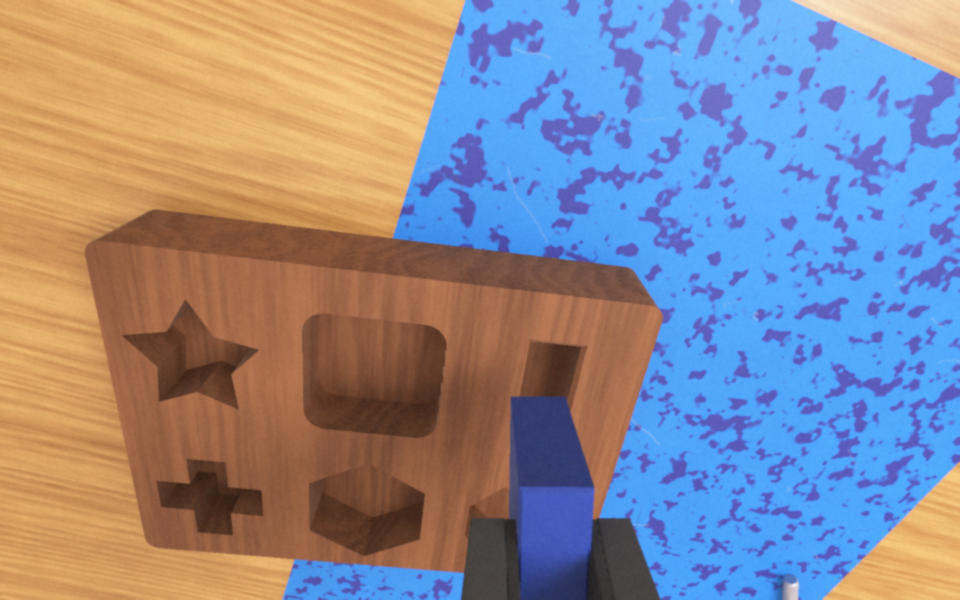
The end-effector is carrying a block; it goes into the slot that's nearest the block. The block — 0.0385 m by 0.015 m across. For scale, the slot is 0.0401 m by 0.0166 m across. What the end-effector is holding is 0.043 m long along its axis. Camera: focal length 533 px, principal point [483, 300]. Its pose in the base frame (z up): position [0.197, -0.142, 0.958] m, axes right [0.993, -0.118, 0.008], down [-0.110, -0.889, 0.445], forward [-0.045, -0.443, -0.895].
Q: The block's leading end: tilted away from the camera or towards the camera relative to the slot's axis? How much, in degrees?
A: Away, 11°

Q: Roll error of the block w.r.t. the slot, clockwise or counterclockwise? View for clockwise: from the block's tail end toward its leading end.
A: Counterclockwise

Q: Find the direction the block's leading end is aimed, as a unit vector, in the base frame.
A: [-0.01, -0.20, -0.98]

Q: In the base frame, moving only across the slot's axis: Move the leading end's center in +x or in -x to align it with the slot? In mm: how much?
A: +x, 6 mm

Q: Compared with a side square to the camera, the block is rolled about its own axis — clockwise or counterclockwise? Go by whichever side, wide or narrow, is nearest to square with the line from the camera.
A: Clockwise

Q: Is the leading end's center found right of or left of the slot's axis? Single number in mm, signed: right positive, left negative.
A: -6

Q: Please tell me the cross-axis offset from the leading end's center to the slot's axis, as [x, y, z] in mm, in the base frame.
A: [5.6, -1.4, 0.0]

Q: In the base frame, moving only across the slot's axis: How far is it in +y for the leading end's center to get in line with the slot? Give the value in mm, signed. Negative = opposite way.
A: -1

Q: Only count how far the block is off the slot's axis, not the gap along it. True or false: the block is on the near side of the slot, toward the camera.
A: True

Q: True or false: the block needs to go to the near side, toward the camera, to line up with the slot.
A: False

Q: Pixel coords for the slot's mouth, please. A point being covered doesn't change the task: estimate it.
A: [544, 397]

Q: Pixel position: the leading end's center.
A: [535, 457]

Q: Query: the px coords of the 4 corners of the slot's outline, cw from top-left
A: [530, 343], [582, 349], [557, 446], [510, 441]

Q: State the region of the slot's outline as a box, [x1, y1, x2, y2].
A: [510, 343, 582, 446]

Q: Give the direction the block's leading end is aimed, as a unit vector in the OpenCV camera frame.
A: [0.01, -0.26, 0.97]

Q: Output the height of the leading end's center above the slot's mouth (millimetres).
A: 29 mm

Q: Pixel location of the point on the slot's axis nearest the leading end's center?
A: [556, 459]

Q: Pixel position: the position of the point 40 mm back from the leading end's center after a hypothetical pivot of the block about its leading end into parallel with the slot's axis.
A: [553, 588]

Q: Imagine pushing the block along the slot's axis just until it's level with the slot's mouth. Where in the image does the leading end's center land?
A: [527, 395]
